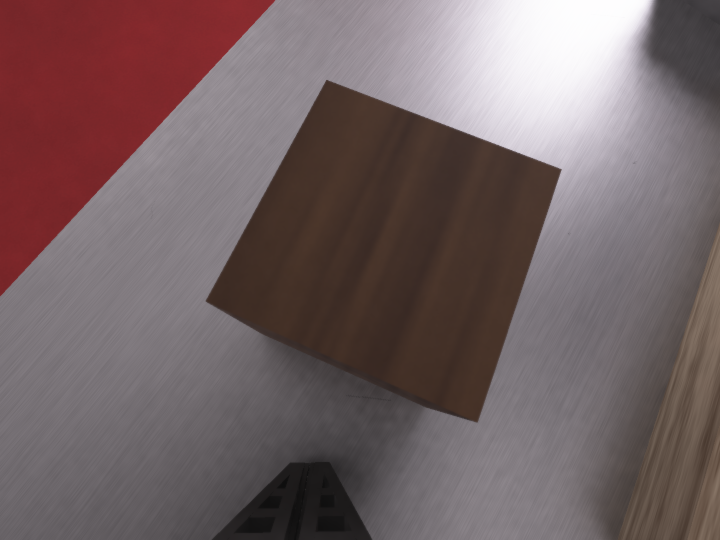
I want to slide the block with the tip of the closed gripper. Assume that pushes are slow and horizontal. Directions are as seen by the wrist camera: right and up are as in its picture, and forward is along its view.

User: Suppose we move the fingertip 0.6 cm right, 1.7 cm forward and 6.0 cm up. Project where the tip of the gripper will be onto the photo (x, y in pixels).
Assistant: [334, 267]

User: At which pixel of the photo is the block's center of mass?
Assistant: [383, 267]

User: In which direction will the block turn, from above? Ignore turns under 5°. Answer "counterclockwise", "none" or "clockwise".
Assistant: clockwise
